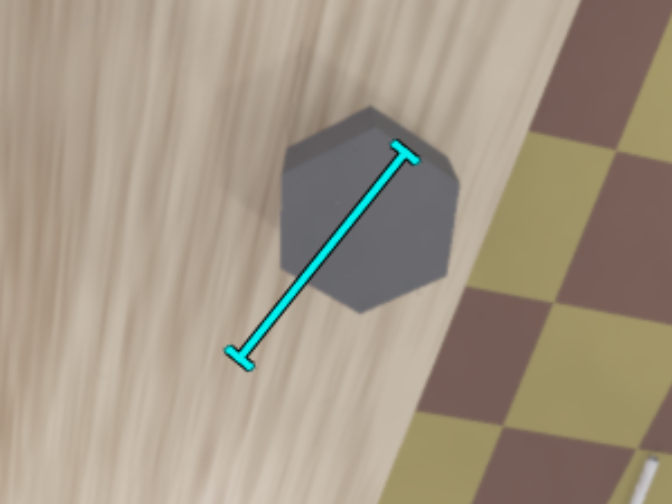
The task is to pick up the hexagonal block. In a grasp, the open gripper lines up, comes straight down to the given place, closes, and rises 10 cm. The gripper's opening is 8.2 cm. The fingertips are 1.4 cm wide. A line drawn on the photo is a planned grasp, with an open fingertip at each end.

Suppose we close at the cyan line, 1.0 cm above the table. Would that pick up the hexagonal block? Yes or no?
No
